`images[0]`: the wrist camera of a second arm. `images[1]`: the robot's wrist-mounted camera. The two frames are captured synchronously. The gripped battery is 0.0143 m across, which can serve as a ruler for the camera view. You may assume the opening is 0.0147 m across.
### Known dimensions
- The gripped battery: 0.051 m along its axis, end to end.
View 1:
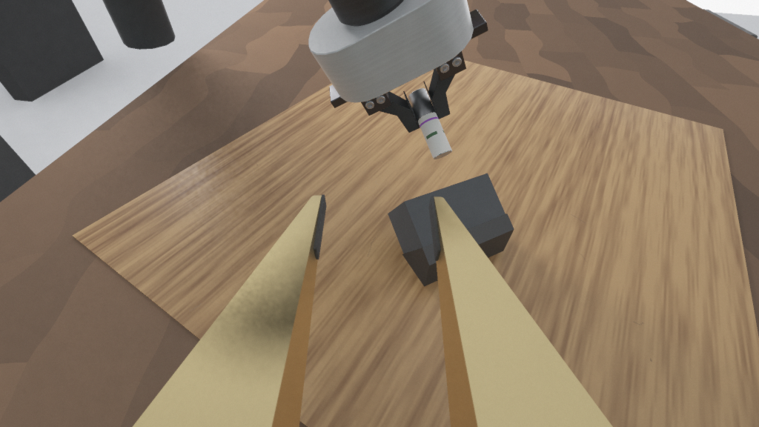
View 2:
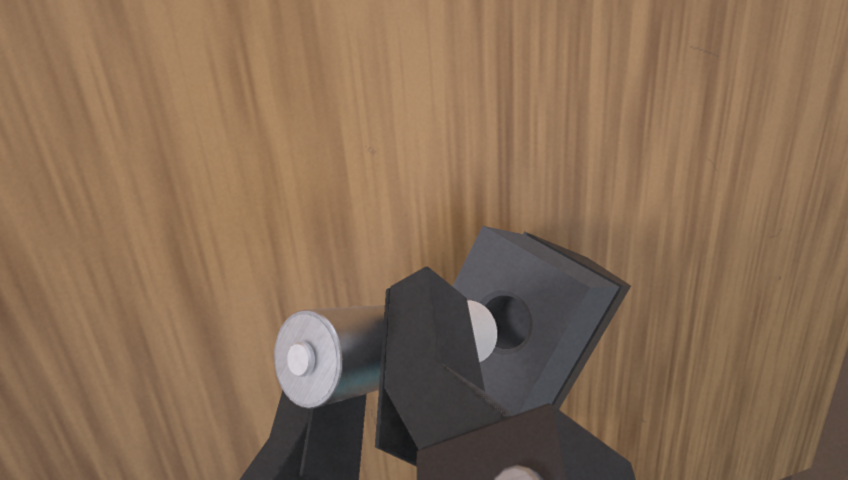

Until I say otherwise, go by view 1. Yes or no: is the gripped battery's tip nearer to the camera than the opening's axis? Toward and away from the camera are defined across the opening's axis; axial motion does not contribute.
yes

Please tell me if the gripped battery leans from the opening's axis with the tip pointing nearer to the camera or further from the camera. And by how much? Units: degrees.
0°

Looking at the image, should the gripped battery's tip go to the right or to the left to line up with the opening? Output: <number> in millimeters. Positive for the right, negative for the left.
-2.6

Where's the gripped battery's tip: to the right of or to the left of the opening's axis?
right

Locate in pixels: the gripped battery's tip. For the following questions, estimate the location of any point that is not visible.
(442, 155)

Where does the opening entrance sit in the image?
(452, 187)

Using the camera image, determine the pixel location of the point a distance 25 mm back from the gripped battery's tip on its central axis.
(429, 124)

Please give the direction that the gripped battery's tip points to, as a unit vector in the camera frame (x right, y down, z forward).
[0.36, 0.93, -0.11]

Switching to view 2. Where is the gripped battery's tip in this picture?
(469, 331)

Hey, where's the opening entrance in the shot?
(502, 322)

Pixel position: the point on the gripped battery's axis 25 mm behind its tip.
(405, 342)

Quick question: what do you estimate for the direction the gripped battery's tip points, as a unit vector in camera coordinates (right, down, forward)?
[0.56, 0.07, 0.83]

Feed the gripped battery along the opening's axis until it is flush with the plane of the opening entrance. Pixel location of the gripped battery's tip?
(513, 324)

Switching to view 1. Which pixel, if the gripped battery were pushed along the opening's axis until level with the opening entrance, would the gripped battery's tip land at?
(456, 186)

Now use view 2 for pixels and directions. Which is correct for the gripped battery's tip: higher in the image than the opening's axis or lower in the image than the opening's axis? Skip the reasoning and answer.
lower

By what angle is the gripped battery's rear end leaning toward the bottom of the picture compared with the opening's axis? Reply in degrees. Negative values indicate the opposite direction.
0
